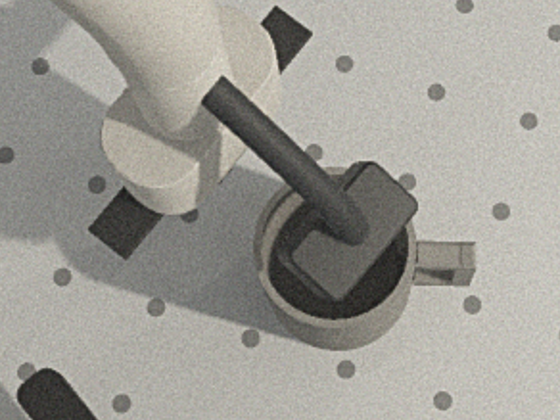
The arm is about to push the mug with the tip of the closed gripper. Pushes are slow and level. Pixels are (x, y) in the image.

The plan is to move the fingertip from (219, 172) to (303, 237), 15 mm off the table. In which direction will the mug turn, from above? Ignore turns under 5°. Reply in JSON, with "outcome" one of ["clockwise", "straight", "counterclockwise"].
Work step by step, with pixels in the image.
In the image, it goes mostly right.
The center of mass is at (350, 265). Projected to the push's height, it's at (350, 273).
The push's line passes through the center of mass.
Pushing right, through the center of mass, slides it with almost no turn.
Answer: {"outcome": "straight"}
